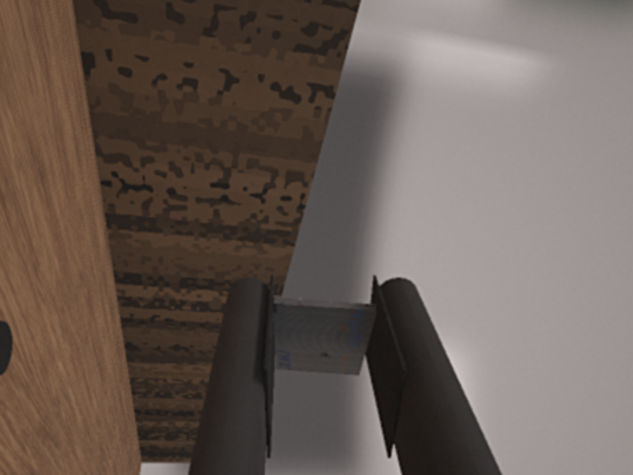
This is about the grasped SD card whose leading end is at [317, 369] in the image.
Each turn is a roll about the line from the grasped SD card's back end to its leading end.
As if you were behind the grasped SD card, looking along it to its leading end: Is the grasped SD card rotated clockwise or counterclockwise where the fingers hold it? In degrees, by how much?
Clockwise, 5°

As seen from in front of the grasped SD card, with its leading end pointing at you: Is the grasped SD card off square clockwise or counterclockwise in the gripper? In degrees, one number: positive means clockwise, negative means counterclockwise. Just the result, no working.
-5

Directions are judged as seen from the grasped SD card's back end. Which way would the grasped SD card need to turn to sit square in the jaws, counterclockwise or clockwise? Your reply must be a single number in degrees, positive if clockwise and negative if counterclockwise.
-5
